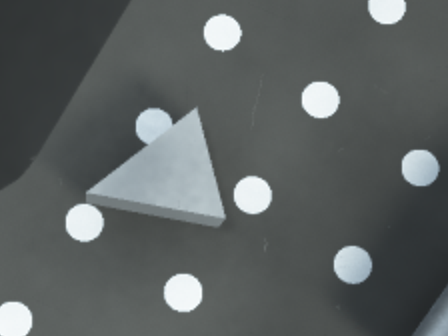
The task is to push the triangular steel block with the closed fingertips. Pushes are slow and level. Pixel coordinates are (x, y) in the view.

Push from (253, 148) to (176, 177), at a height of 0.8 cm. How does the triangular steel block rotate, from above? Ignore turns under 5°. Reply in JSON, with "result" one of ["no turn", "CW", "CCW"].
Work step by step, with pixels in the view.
In the view, it goes mostly left.
The center of mass is at (167, 178).
The push's line passes through the center of mass.
Pushing left, through the center of mass, slides it with almost no turn.
Answer: {"result": "no turn"}
